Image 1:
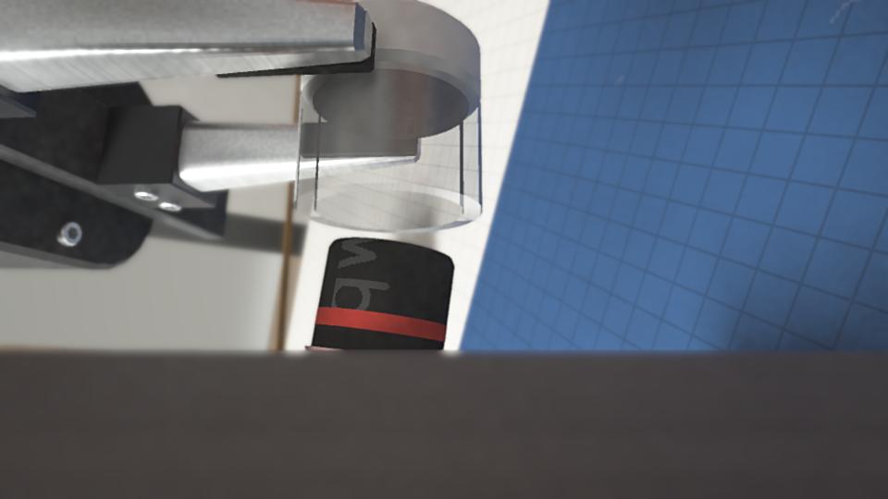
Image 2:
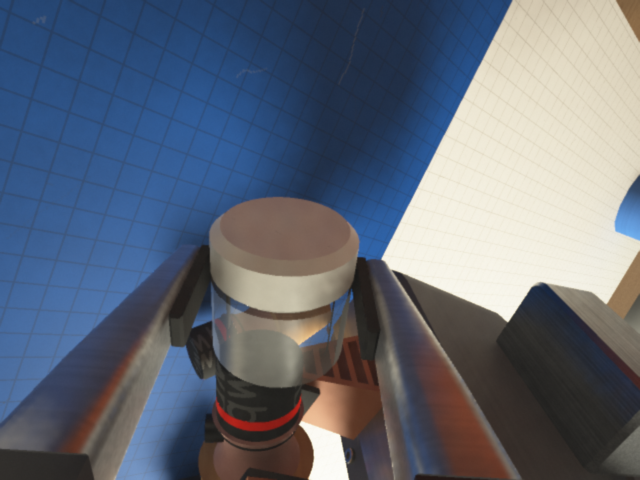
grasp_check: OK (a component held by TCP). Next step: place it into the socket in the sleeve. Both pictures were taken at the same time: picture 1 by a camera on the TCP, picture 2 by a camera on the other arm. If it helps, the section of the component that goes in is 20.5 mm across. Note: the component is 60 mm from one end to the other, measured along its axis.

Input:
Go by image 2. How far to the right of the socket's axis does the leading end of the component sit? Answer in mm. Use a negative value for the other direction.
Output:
-4
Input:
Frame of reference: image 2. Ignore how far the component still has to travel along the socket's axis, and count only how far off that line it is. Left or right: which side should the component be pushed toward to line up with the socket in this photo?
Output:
right
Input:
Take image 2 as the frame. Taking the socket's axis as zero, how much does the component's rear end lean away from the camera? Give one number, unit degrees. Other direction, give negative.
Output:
-7
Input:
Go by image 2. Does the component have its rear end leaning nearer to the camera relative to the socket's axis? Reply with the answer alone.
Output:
yes
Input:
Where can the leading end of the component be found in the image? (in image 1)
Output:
(393, 252)
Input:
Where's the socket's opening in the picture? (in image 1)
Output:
(389, 212)
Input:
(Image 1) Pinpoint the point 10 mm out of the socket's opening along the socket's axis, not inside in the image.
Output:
(388, 275)
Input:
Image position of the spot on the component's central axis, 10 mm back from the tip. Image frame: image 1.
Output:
(383, 313)
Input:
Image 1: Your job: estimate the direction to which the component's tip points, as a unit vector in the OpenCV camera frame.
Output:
[0.13, -0.97, 0.20]
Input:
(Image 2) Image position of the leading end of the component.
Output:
(260, 353)
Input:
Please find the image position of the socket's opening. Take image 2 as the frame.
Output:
(278, 336)
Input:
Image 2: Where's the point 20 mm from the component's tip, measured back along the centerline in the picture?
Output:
(258, 418)
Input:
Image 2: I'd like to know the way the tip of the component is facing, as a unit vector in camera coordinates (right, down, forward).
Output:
[0.07, -0.92, -0.38]
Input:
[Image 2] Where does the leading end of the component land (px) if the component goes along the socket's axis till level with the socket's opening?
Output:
(260, 335)
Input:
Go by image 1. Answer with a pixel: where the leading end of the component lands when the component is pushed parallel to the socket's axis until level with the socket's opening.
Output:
(393, 218)
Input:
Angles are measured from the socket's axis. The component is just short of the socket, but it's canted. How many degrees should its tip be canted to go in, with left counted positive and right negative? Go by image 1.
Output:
+8°
